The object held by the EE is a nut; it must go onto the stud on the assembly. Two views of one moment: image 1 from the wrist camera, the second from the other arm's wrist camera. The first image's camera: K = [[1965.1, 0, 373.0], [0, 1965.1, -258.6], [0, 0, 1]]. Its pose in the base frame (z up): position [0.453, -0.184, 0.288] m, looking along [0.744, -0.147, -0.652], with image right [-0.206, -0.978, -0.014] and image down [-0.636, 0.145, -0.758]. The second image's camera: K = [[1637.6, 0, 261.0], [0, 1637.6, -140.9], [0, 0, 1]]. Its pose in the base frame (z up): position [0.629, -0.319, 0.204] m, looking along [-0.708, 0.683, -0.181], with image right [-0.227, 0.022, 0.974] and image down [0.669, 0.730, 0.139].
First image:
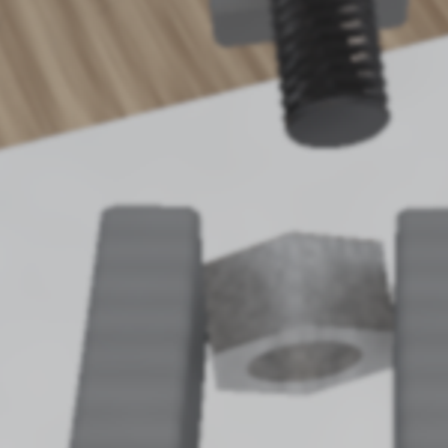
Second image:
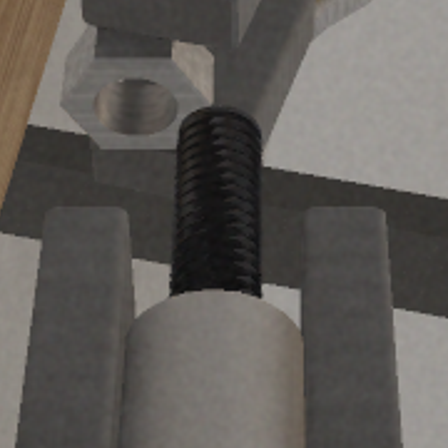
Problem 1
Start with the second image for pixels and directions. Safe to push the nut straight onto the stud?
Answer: Not yet. Shift the nut 8.1 mm right and 4.6 mm toward the camera. Then slide it straight on.
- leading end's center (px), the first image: (294, 269)
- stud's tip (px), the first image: (338, 127)
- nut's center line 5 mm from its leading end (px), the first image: (301, 337)
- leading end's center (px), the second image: (135, 107)
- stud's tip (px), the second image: (220, 132)
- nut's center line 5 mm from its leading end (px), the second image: (138, 70)
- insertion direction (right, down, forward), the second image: [0.00, 0.63, -0.78]
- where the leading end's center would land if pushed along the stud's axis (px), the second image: (131, 161)
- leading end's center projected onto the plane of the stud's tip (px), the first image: (284, 182)
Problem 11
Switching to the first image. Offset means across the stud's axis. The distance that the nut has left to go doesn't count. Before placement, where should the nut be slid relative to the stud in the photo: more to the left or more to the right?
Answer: It should be slid more to the right.
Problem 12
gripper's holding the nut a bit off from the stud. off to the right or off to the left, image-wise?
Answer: to the left
